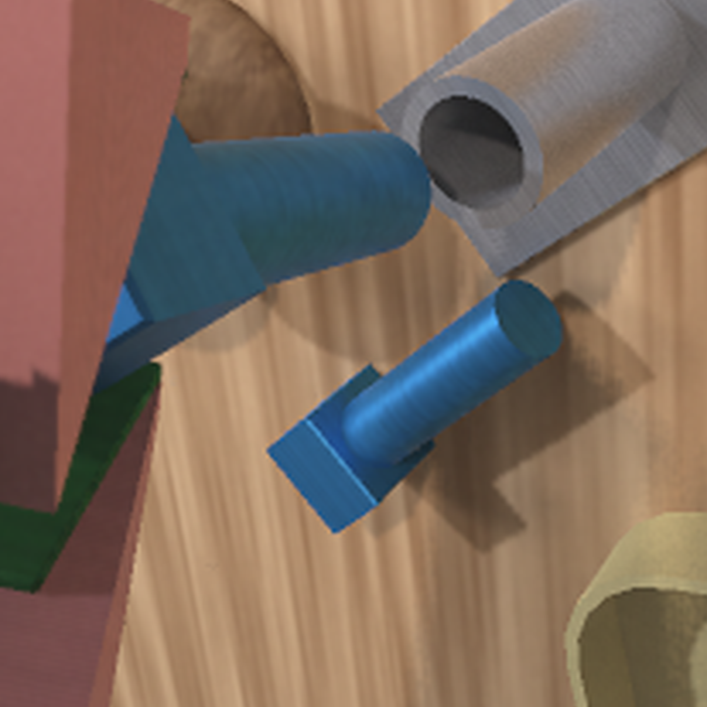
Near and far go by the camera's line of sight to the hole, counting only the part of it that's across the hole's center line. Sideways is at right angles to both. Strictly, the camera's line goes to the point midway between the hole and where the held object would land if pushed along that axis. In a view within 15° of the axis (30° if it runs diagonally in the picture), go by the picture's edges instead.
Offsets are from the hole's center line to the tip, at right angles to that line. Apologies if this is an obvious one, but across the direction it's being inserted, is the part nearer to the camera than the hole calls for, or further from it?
further

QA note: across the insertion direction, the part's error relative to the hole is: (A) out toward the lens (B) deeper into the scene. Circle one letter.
B

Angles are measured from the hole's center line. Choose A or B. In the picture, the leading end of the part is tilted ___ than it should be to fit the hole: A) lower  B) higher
A

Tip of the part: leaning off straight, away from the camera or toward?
Away

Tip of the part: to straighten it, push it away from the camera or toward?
Toward

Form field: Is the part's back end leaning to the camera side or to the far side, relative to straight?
The back end leans 19° to the camera side.
